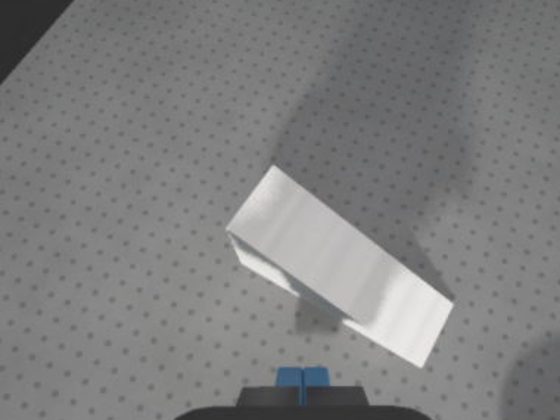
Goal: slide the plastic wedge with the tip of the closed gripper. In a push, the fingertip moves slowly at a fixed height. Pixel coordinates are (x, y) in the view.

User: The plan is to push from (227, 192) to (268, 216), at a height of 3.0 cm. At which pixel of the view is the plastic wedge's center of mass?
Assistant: (321, 260)

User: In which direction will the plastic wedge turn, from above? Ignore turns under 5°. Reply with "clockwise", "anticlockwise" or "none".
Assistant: none
